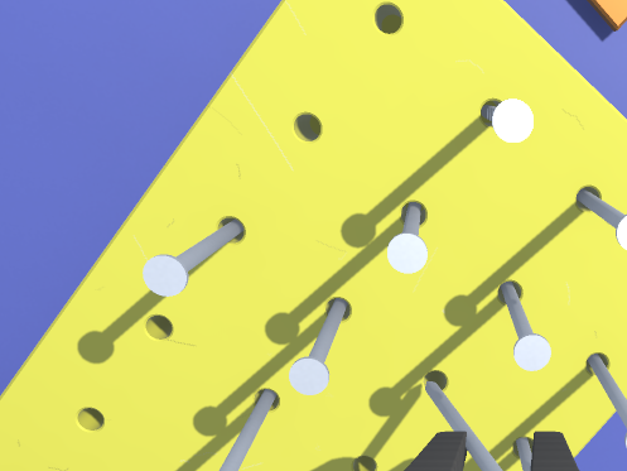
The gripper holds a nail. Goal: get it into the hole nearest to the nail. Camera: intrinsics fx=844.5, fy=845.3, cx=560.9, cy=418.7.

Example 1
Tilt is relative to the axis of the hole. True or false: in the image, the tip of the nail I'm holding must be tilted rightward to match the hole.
True
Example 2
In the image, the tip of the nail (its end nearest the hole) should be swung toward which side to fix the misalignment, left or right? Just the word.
right
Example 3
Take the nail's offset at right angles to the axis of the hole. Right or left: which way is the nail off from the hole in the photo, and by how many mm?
Left, 1.6 mm
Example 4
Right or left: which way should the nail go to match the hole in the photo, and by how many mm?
Right, 1.6 mm
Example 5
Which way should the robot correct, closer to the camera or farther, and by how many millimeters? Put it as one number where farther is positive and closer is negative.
+0.8 mm
